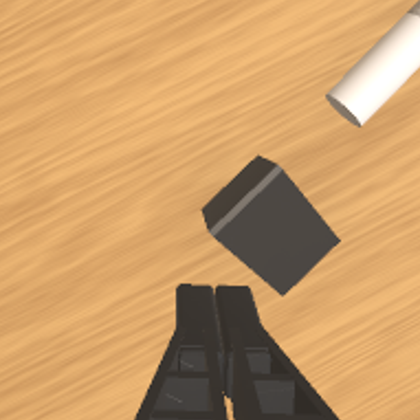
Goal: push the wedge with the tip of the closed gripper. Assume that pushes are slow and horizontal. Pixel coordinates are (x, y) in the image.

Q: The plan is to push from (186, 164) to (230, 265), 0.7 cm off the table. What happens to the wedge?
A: It slides, and turns counterclockwise by about 60° (seen from above).
